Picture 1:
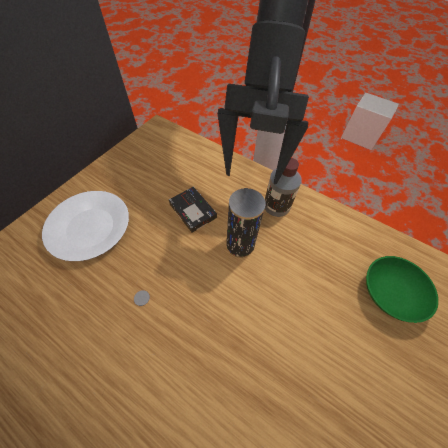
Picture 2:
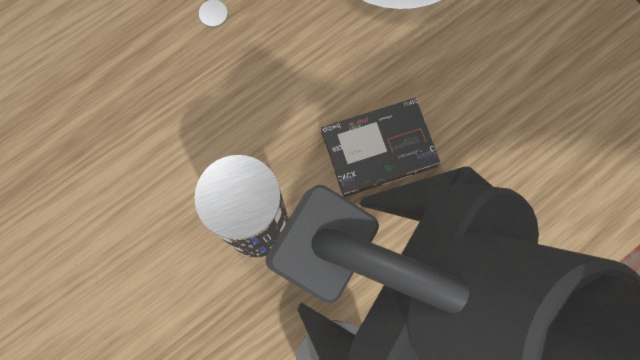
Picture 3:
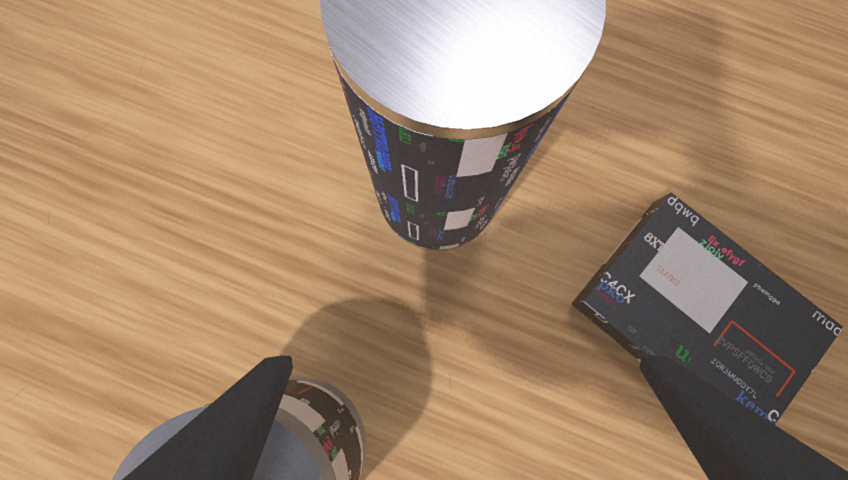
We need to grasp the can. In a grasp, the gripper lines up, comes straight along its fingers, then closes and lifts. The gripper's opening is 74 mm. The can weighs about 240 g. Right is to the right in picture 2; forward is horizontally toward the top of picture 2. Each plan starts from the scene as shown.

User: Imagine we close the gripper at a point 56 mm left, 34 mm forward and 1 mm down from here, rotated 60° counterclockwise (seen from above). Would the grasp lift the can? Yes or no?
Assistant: Yes

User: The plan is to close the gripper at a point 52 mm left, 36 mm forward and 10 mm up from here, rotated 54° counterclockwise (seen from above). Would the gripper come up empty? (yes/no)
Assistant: no

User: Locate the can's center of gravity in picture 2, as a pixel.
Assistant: (248, 213)

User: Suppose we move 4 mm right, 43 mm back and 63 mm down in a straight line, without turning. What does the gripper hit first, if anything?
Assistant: The bottle

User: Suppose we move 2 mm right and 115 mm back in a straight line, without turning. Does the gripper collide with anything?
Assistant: Yes

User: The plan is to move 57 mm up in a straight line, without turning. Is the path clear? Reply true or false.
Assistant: true

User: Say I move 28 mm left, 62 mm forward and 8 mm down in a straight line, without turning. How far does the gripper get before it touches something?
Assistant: About 51 mm
